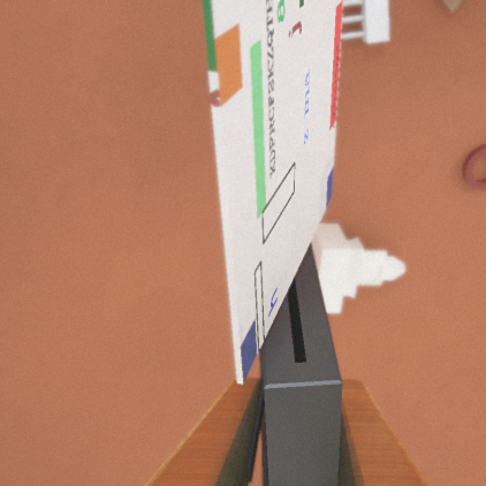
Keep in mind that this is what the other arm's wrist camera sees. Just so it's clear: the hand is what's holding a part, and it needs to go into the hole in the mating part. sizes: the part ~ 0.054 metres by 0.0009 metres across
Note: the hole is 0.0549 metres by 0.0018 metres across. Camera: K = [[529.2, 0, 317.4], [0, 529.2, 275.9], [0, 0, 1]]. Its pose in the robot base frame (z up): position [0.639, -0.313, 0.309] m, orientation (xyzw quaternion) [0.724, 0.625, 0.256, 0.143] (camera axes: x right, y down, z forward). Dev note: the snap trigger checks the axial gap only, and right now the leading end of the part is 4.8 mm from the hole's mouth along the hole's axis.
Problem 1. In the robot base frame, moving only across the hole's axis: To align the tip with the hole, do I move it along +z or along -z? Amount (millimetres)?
8 mm -z

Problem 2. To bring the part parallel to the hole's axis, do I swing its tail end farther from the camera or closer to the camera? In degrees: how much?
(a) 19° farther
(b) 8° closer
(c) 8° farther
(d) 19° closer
c

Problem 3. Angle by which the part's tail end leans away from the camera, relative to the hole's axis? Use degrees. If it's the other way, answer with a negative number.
-8

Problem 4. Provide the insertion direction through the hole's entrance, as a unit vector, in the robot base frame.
[0.99, -0.11, 0.03]

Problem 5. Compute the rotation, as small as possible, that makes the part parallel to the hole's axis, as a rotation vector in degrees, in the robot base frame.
[-1, -8, 0]

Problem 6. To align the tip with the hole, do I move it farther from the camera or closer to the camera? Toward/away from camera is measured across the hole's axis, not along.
farther

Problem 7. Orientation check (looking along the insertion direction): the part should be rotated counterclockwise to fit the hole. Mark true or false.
True

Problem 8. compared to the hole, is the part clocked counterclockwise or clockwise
clockwise

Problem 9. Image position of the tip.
(294,270)

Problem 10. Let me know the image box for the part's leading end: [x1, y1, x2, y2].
[240, 200, 330, 377]

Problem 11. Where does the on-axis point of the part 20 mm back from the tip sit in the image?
(295,170)

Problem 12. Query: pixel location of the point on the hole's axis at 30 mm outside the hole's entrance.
(286,117)

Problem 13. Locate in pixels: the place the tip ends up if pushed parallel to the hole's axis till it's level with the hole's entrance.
(294,293)

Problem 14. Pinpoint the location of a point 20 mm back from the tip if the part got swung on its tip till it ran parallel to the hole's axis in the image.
(293,162)
